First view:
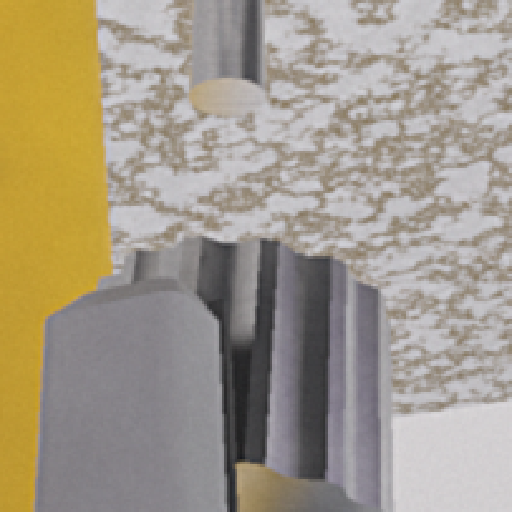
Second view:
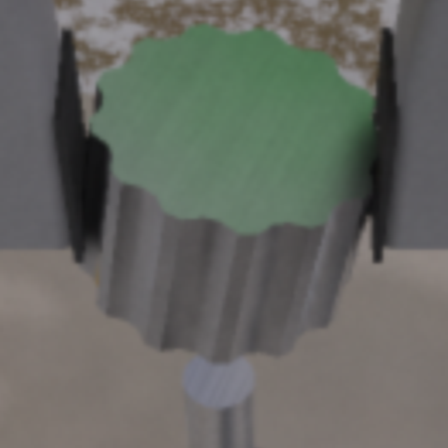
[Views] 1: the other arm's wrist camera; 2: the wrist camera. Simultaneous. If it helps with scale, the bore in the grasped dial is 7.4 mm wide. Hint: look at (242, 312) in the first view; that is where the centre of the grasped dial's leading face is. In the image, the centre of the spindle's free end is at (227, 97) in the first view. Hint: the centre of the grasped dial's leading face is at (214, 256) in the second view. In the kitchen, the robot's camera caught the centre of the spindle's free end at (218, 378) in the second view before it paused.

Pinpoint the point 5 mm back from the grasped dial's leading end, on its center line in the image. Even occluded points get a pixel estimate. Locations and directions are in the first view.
(237, 373)
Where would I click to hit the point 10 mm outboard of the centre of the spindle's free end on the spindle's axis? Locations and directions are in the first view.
(225, 199)
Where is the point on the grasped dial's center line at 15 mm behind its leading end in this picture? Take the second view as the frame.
(238, 131)
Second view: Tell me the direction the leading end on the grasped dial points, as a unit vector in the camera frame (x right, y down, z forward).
[-0.13, 0.62, 0.77]
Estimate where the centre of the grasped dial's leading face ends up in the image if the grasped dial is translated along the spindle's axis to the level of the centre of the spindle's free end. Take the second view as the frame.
(217, 391)
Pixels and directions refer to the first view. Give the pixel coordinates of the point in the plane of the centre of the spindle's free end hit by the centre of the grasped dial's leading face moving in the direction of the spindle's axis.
(243, 95)
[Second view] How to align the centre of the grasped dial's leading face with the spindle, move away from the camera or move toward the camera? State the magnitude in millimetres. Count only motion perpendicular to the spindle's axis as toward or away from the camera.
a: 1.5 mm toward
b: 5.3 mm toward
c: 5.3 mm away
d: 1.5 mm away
d
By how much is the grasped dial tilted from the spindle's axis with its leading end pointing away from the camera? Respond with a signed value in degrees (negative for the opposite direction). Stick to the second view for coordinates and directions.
-1
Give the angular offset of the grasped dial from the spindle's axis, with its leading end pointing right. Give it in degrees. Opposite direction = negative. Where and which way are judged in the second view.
-8
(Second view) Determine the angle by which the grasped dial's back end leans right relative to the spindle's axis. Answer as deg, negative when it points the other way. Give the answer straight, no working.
8
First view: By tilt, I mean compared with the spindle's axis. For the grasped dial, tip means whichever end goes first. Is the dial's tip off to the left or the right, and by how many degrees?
The right, 4°
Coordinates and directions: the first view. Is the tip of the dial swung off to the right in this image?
Yes.
